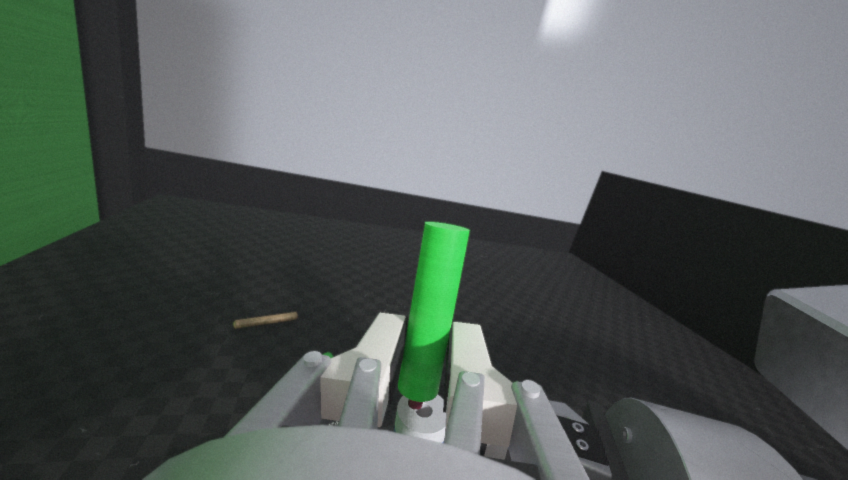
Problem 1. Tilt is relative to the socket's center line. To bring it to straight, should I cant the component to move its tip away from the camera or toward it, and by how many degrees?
Tip away from the camera, 8°
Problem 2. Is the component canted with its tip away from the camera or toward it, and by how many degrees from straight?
Tip toward the camera, 8°
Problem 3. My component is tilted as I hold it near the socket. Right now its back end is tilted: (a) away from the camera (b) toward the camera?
a
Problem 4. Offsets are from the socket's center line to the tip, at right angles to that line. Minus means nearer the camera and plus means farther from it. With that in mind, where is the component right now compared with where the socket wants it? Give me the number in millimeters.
+0.9 mm
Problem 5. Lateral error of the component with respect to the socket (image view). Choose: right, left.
Left
